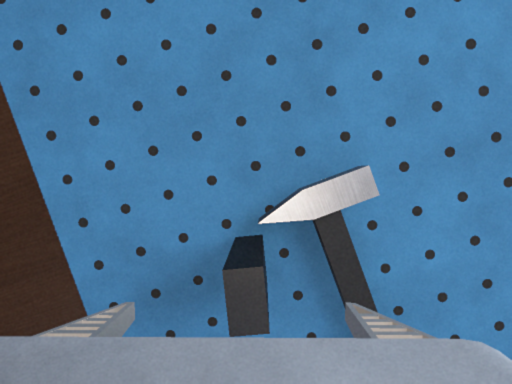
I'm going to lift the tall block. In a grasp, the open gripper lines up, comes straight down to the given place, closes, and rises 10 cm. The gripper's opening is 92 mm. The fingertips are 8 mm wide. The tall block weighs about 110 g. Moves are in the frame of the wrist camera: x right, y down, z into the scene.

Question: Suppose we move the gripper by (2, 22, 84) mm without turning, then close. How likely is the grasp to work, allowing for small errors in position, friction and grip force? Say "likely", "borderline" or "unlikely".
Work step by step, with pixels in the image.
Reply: Open fingertips: (184, 295) and (312, 295)
Their height above the table: 82 mm
Way in: clear.
The fingers overlap it by 17 mm from their tips.
Width at the pads: 27 mm
Once gripped, the pads press on it about 5° from head-on.
Weight: about 110 g
Center of mass: (249, 275), 3 mm horizontally from the middle of where it's gripped
The pads can hold that.
Answer: likely

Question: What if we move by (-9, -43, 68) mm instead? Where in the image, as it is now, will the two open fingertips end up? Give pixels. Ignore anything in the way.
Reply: (162, 205) and (300, 205)

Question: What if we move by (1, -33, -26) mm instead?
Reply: (108, 246) and (370, 246)

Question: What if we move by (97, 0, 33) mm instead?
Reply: (336, 286) and (506, 287)

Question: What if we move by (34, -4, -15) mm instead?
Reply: (207, 314) and (446, 315)
